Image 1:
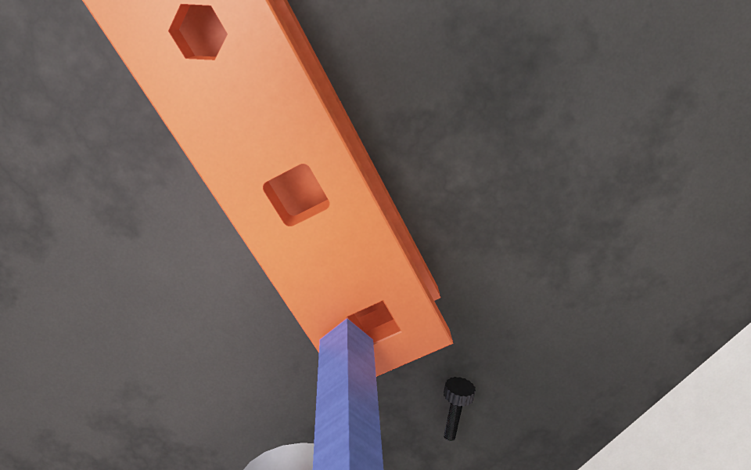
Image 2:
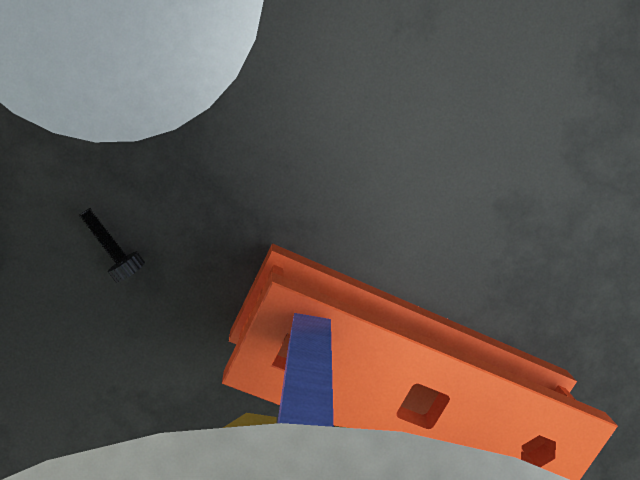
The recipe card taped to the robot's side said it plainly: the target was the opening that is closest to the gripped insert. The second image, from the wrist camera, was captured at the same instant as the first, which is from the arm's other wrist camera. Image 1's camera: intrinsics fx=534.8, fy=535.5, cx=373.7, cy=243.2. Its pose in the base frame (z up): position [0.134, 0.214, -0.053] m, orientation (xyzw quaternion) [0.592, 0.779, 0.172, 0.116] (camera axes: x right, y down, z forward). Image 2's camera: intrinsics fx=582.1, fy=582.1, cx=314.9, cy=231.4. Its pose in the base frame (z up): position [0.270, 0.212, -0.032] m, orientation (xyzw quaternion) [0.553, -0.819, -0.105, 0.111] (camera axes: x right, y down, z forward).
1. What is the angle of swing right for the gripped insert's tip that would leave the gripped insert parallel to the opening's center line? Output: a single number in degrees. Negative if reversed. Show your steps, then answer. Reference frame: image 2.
Tip at [309, 332]
30 mm back along its center line: [305, 395]
If it were straight, that would be at [317, 402]
The difference has a component of 11.7 px left
At about 5.05 px/mm, that's 11.7 / 5.05 = 2.3 mm
Its rear end leans asin(2.3 / 30) = 4° that way, so its tip points right
=> -4

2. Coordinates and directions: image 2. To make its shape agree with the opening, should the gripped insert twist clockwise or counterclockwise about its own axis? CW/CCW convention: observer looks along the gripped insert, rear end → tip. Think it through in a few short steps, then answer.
Across its tip, its midline runs from [291, 329] to [327, 336]
Matched to the opening, that would run from [292, 325] to [326, 340]
So it's rolled about 16° counterclockwise
=> clockwise

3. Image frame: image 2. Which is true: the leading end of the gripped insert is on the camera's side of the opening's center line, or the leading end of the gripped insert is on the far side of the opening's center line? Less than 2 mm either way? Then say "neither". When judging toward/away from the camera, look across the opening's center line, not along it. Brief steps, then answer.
Image 2: tip at [309, 332], opening at [297, 356]
Image 1: tip at [346, 339], opening at [374, 324]
Let g be the gap along the axis, d the offset away from image 2's camera, and s the offset to the right in image 2
s ≈ 3.7 mm
In image 2 it looks -5.6 mm out along the axis: 0.49 g + 0.87 d - 0.02 s = -5.6
In image 1 it looks 3.3 mm out along the axis: 0.54 g - 0.69 d - 0.48 s = 3.3
Solving: g = 0.7 mm, d = -6.8 mm
=> camera's side

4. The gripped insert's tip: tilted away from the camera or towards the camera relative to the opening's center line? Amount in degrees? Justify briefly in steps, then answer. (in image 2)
If it were straight, the gripped insert would be seen about 27° from end-on
It's seen about 24° from end-on
Its rear end leans 27 - 24 = 3° towards the camera, so its tip points away from the camera
=> away, 3°
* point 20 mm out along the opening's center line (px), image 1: [376, 377]
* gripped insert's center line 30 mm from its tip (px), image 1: [347, 439]
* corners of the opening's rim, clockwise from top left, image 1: [347, 317], [382, 301], [400, 331], [365, 347]
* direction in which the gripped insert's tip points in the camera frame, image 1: [-0.05, -0.49, 0.87]
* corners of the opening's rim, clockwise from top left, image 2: [287, 334], [322, 348], [305, 378], [271, 365]
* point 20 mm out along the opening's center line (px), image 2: [300, 402]
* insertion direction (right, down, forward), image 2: [-0.07, -0.29, 0.95]
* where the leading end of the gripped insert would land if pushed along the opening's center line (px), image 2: [309, 331]
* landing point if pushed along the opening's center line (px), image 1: [346, 337]

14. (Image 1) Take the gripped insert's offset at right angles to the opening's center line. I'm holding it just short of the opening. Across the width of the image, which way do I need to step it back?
To the right.

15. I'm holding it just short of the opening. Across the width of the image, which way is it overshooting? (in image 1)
To the left.

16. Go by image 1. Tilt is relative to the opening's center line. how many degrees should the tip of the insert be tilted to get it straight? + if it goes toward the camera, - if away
-5°

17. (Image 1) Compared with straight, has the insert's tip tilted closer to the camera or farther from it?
Closer to the camera.

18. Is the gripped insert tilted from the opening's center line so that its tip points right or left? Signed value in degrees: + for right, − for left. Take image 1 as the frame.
-2

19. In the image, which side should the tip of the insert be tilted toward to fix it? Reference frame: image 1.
Right
